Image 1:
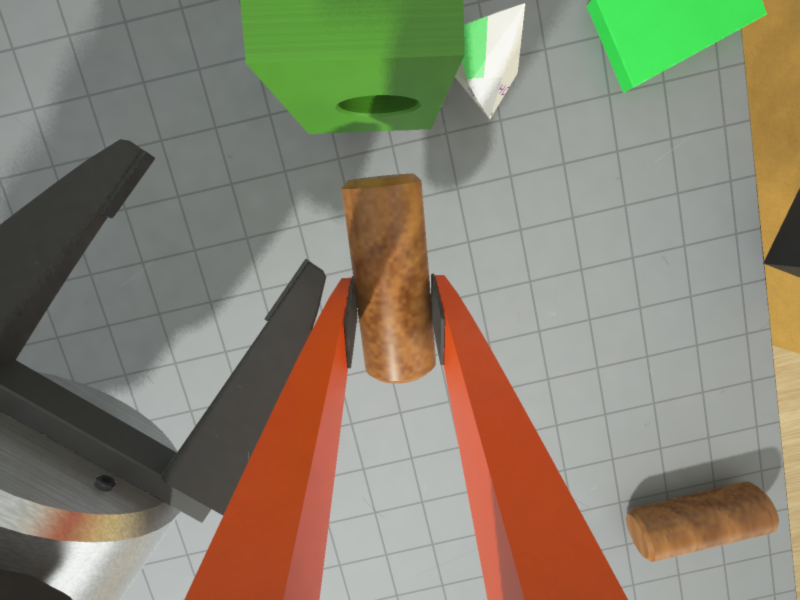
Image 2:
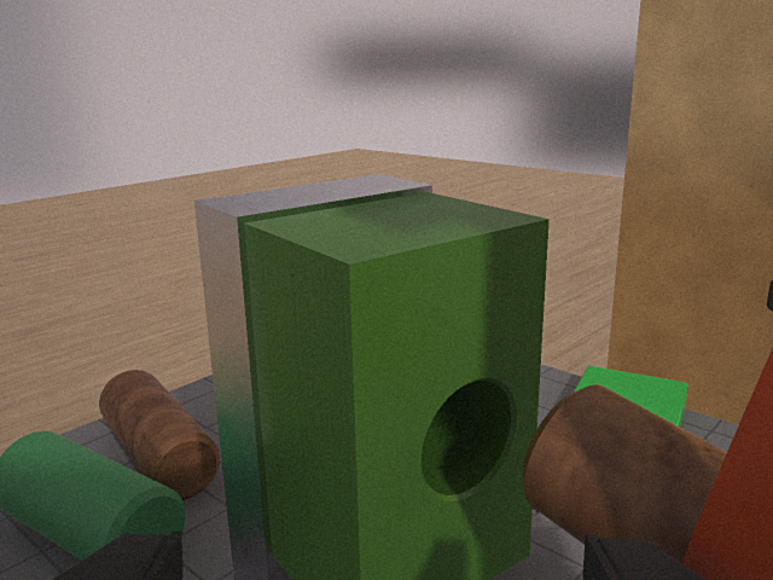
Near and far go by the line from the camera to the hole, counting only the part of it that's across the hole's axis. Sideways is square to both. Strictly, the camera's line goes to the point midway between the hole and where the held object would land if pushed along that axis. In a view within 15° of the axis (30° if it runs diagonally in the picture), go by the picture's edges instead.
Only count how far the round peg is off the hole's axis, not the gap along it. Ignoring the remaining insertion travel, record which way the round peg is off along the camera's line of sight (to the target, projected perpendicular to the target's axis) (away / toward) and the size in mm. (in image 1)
Toward, 10.1 mm
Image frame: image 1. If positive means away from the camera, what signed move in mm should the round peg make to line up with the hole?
+10.1 mm
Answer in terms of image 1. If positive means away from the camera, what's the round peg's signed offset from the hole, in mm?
-10.1 mm
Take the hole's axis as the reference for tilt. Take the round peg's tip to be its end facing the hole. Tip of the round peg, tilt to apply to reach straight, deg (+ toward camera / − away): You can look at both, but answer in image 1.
-8°
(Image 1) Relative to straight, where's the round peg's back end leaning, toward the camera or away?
It's leaning away from the camera.
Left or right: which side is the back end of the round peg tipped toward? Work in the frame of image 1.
Right
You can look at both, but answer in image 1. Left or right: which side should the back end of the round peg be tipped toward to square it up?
Left
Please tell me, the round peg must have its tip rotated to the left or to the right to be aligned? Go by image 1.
To the right.
